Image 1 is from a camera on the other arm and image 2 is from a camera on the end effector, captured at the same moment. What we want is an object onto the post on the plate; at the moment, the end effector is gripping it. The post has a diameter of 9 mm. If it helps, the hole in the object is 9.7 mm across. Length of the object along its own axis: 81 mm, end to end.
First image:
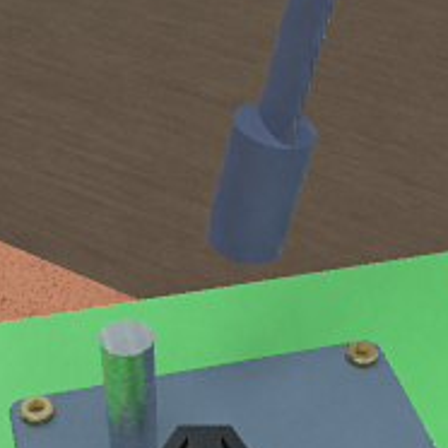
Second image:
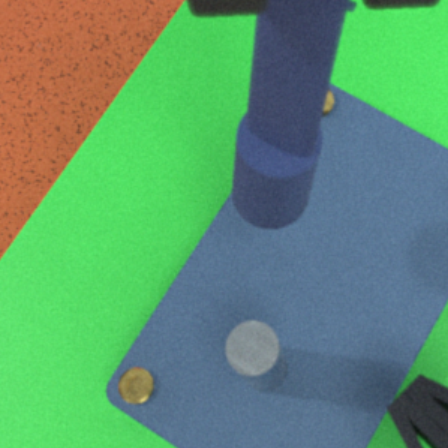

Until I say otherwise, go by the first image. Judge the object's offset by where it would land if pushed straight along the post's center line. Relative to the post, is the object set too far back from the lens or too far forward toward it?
Too far back from the lens, 15.1 mm.
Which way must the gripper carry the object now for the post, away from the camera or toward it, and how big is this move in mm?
Toward the camera, 15.1 mm.
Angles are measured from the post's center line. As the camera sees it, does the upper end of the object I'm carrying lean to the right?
Yes
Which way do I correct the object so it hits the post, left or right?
left
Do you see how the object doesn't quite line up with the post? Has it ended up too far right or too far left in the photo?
It's ended up too far right.
